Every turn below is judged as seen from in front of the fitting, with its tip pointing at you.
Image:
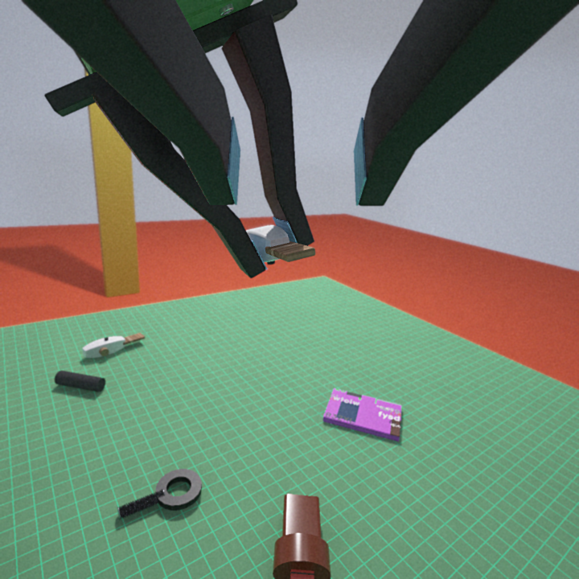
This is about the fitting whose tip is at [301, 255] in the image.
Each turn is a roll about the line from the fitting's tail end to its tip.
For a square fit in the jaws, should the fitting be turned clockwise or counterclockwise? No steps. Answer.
Counterclockwise
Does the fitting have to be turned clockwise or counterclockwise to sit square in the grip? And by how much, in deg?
Counterclockwise, 17°
